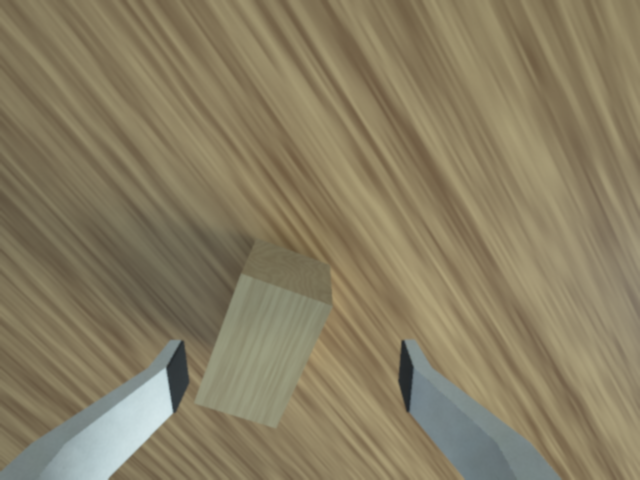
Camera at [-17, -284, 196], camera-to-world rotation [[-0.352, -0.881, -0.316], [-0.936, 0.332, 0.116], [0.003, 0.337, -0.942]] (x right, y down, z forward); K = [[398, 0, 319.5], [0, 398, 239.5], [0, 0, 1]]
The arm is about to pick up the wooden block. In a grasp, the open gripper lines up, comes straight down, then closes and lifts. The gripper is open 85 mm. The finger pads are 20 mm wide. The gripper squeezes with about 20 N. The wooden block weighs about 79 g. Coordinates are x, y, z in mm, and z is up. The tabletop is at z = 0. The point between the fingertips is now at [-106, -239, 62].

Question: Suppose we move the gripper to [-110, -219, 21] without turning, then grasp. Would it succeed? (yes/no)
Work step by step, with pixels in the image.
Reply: Open fingertips: [180, 329] and [347, 329]
Their height above the table: 21 mm
Way in: clear.
The fingers overlap it by 24 mm from their tips.
Width at the pads: 50 mm
Once gripped, the pads press on it about 10° from head-on.
Weight: about 79 g
Center of mass: [266, 329], 1 mm horizontally from the middle of where it's gripped
The pads can hold that.
Answer: yes
